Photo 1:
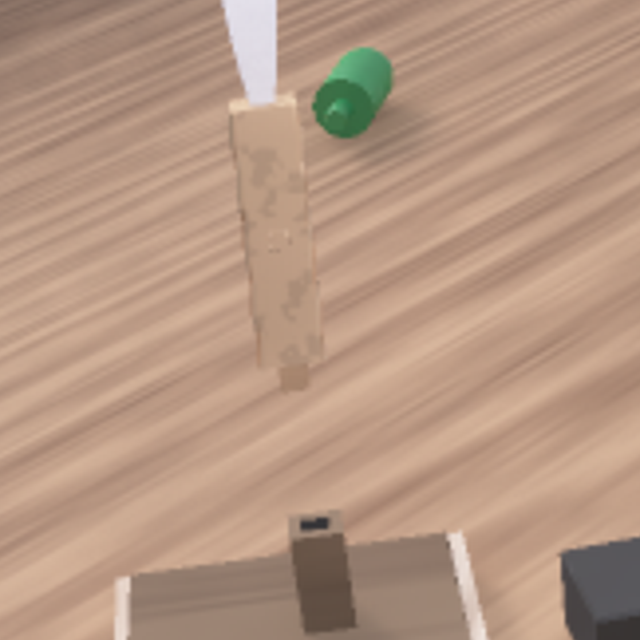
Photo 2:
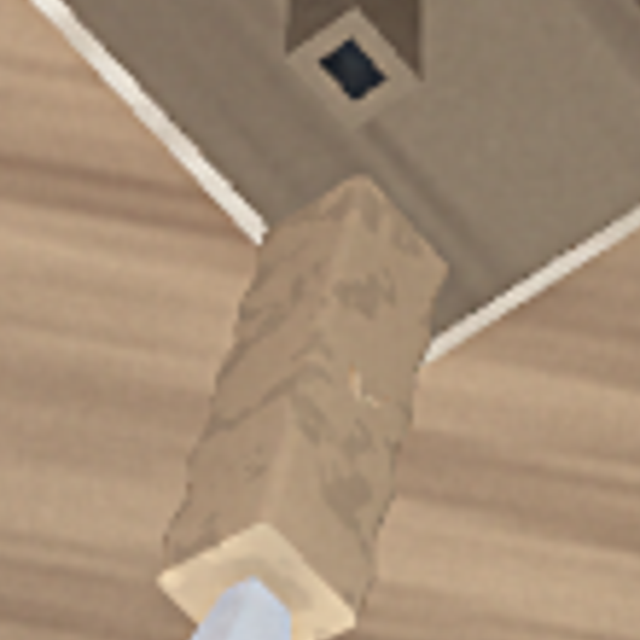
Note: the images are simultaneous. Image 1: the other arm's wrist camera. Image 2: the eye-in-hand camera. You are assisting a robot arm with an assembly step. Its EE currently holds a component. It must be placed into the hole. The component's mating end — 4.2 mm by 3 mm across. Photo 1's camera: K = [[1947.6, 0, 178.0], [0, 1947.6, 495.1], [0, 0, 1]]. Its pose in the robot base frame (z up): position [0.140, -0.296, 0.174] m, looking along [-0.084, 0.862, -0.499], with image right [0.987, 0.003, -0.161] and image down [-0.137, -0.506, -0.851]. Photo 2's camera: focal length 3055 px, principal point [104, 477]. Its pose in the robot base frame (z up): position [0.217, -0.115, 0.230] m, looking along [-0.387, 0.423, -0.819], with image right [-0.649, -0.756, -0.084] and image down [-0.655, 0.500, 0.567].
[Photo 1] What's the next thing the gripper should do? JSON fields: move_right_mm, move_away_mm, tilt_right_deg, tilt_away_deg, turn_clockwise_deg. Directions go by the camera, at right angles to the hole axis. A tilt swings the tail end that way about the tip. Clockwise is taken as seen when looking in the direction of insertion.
{"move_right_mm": -0.1, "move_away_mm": 1.7, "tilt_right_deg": -2, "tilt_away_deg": -9, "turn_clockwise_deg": 0}
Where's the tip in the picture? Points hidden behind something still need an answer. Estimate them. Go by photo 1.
[295, 387]
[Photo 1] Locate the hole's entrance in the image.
[315, 524]
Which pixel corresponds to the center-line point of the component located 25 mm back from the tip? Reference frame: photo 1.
[275, 217]
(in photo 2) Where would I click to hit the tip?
[365, 214]
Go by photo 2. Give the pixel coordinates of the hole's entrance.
[353, 70]
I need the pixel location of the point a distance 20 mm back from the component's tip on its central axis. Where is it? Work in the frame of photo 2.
[316, 388]
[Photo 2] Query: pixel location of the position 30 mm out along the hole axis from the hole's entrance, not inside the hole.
[345, 272]
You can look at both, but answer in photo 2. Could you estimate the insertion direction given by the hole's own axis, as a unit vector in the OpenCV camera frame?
[0.08, -0.57, 0.82]
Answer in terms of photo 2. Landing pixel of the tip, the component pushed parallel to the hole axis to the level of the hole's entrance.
[369, 56]
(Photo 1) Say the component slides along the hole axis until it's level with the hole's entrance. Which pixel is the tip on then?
[316, 530]
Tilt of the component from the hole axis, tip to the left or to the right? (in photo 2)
Right
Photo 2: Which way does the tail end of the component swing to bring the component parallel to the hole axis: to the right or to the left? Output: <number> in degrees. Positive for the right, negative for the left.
8
